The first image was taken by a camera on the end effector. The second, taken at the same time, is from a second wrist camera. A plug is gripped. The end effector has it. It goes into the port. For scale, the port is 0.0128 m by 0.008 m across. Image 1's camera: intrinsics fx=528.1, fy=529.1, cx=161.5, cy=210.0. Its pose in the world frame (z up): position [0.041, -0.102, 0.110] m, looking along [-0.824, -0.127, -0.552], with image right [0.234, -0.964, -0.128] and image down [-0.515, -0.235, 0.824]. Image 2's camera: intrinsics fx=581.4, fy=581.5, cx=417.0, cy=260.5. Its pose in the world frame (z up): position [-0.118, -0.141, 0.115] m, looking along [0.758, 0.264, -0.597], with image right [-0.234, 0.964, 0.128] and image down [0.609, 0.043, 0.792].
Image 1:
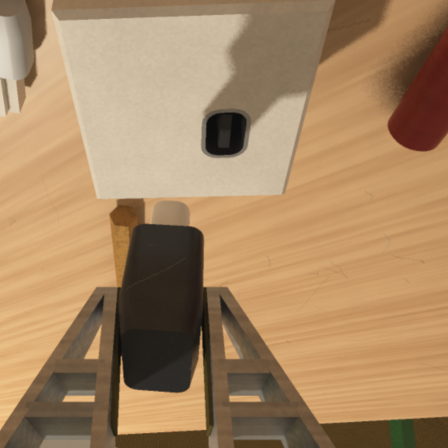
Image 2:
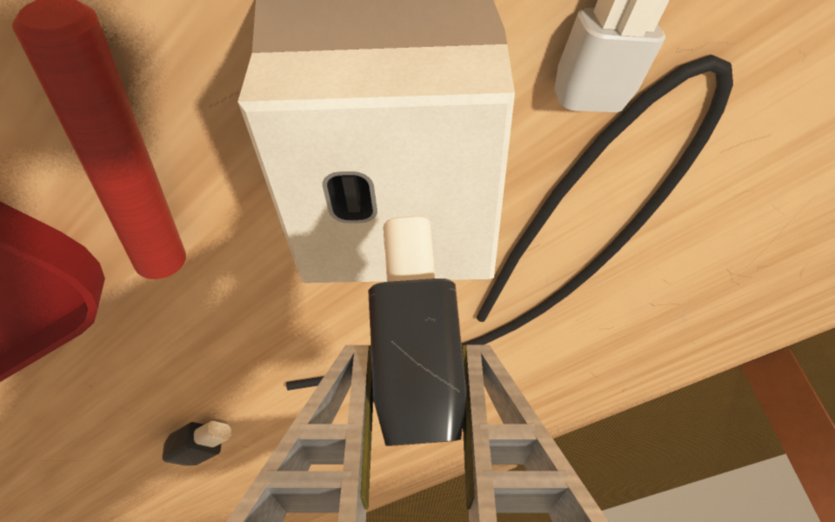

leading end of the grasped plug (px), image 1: [170, 224]
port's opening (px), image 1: [225, 134]
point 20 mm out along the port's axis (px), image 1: [232, 216]
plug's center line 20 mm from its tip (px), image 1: [163, 297]
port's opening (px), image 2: [350, 198]
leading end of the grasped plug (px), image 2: [406, 230]
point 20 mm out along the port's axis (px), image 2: [342, 284]
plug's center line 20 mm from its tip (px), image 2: [415, 351]
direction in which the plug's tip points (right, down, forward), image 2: [-0.07, -0.95, 0.31]
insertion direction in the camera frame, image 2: [0.00, -0.80, 0.60]
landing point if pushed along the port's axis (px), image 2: [407, 163]
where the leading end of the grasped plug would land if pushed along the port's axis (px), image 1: [169, 163]
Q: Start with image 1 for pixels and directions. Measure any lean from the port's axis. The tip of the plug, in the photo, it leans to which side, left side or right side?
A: right
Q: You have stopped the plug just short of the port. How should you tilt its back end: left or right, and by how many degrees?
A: Right, 3°
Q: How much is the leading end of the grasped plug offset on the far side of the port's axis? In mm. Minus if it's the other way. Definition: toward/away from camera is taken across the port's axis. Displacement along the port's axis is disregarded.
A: 8.3
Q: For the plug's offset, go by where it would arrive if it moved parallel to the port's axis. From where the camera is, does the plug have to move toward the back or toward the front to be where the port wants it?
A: front
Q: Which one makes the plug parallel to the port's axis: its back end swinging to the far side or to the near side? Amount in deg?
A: 19 deg to the far side
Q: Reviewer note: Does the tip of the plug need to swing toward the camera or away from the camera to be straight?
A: The tip needs to swing 19° toward the camera.
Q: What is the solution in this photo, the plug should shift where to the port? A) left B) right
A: B
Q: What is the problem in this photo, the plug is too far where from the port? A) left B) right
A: A
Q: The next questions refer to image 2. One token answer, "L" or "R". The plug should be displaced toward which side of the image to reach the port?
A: L
